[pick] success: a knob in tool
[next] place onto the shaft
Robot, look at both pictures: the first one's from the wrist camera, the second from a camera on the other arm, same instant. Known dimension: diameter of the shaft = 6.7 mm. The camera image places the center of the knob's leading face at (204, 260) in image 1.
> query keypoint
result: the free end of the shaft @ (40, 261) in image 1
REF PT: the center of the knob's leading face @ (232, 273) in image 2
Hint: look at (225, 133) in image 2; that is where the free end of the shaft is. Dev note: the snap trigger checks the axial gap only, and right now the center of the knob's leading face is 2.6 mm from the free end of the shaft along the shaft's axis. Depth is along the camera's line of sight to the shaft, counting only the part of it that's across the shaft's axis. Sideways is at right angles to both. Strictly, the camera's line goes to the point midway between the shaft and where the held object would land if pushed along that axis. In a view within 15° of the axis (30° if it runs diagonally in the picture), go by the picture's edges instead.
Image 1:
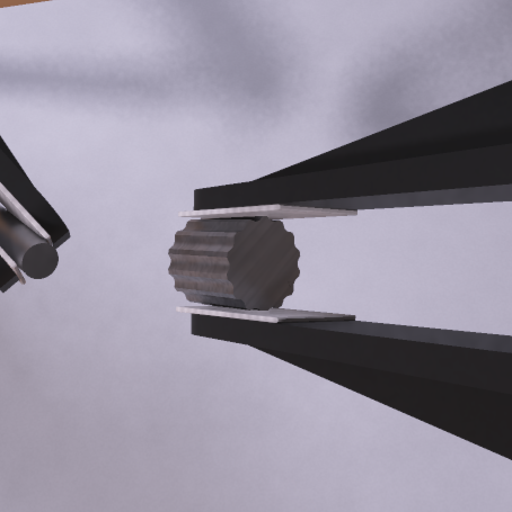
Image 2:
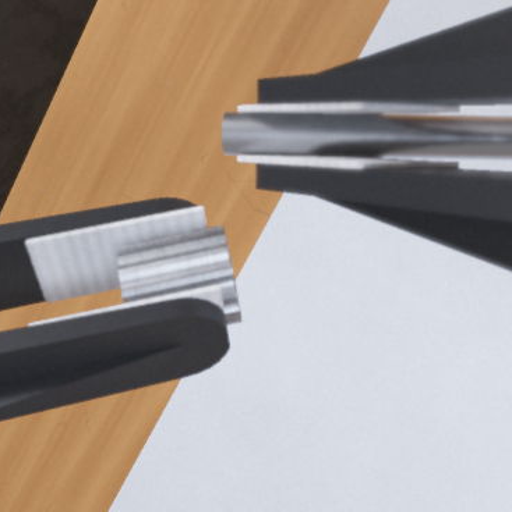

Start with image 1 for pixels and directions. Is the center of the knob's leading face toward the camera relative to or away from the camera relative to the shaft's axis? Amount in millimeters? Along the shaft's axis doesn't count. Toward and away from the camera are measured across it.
away, 27.7 mm

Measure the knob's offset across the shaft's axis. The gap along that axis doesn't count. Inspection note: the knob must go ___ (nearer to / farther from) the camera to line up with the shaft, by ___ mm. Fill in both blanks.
Nearer to, 27.7 mm

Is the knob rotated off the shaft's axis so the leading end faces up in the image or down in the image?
down

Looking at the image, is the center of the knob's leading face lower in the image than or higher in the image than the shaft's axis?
higher

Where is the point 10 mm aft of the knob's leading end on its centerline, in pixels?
(235, 262)

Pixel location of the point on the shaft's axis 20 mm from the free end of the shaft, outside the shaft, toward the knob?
(88, 302)

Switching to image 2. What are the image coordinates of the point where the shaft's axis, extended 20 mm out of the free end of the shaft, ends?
(99, 131)

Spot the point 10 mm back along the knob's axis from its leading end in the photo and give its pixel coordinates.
(176, 285)

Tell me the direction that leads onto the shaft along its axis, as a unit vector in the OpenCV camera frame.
[0.99, 0.01, -0.12]

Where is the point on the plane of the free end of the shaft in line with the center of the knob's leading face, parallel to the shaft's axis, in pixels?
(247, 273)

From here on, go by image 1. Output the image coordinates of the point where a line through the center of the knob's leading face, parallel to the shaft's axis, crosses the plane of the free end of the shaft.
(197, 256)

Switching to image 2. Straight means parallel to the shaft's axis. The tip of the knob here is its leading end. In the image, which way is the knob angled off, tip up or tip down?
Tip up

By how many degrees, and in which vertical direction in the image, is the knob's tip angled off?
13.3° up
